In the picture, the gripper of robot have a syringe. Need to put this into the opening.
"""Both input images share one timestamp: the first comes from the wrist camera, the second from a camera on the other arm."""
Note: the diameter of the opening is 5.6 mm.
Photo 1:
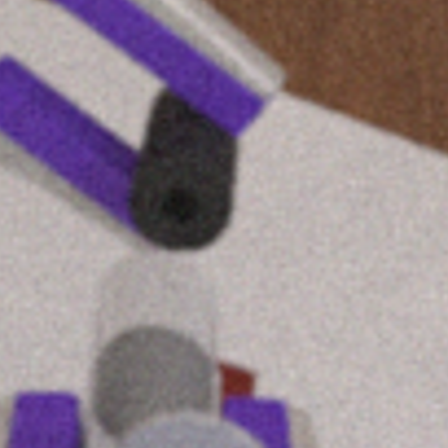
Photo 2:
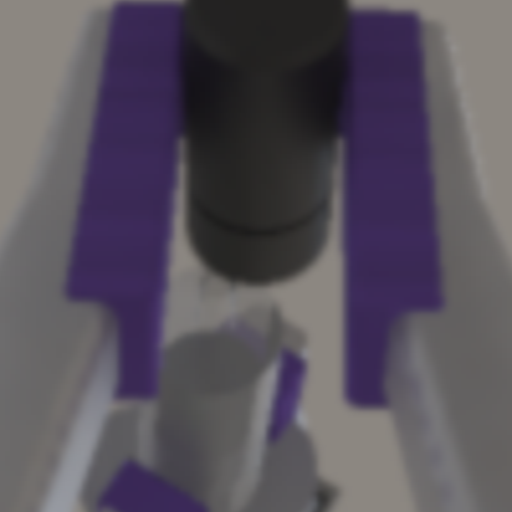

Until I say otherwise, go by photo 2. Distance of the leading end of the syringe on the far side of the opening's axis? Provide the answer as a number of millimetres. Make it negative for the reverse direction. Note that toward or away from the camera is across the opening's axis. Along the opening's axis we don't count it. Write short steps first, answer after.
Photo 2: tip at [218, 283], opening at [258, 225]
Photo 1: tip at [157, 258], opening at [180, 206]
Let g be the gap along the axis, d the offset away from photo 2's camera, and s the offset to the right in photo 2
s ≈ -4.2 mm
In photo 2 it looks 6.6 mm out along the axis: 0.55 g - 0.83 d - 0.02 s = 6.6
In photo 1 it looks 7.9 mm out along the axis: 0.4 g + 0.39 d - 0.83 s = 7.9
Solving: g = 11.4 mm, d = -0.3 mm
Final answer: -0.3

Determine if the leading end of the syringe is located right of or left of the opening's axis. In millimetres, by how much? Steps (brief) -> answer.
Tip at [218, 283], opening at [258, 225]
Gap along the axis ≈ 11.2 mm
Pushed straight in, it lands at [219, 227]
Its miss has a component of 38.9 px left
Scale that way ≈ 9.24 px/mm
Offset = 38.9 / 9.24 = 4.2 mm
Final answer: 4.2 mm left

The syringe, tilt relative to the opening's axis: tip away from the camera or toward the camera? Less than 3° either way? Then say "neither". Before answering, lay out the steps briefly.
Tip at [218, 283]
50 mm back along its center line: [200, 448]
If it were straight, that would be at [215, 486]
The difference has a component of 36.3 px away from the camera
At about 7.03 px/mm, that's 36.3 / 7.03 = 5.2 mm
Its rear end leans asin(5.2 / 50) = 6° that way, so its tip points toward the camera
Final answer: Toward
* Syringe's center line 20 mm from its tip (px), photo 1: [154, 336]
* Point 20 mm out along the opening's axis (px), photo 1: [170, 264]
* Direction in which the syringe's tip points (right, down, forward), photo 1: [-0.03, -0.54, 0.84]
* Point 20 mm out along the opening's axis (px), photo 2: [254, 322]
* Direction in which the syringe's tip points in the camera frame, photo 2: [0.11, -0.62, -0.78]
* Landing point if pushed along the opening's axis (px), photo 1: [163, 226]
